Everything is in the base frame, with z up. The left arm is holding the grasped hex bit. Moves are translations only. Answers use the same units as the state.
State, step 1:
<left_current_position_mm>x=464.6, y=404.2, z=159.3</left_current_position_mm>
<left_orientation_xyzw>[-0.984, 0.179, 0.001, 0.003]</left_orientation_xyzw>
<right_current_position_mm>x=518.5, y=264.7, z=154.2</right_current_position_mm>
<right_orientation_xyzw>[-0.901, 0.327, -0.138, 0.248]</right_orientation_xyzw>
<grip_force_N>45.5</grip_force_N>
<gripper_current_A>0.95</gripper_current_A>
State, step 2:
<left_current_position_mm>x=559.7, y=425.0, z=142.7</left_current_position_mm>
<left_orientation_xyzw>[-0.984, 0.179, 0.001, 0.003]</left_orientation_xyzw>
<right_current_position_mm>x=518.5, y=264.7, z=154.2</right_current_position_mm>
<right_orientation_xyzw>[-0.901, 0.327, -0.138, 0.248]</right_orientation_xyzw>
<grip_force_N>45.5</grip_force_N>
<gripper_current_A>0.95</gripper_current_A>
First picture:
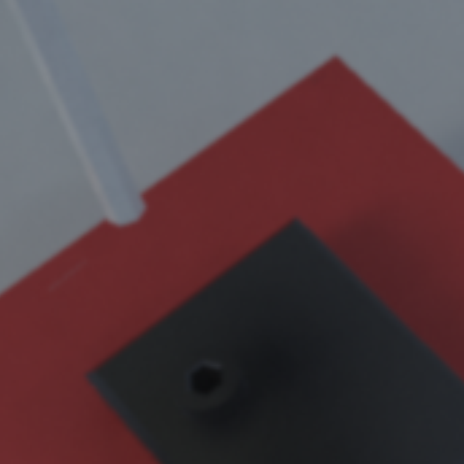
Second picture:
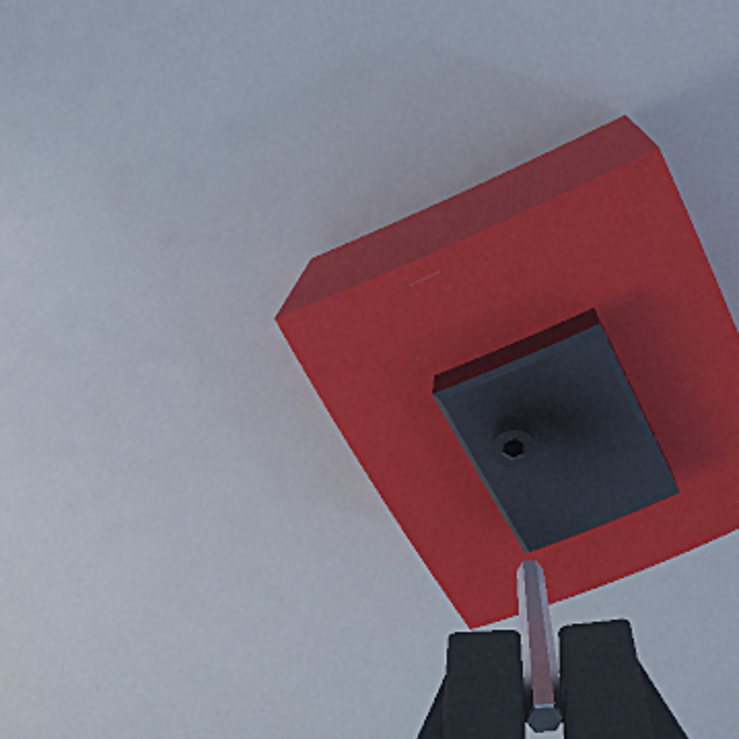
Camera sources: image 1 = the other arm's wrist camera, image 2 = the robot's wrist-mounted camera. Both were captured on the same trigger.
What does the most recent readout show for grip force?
45.5 N

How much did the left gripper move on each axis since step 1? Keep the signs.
x=95.1, y=20.8, z=-16.6

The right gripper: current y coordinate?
264.7 mm

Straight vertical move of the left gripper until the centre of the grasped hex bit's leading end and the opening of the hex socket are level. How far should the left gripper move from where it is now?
x=0.0, y=0.0, z=-42.0
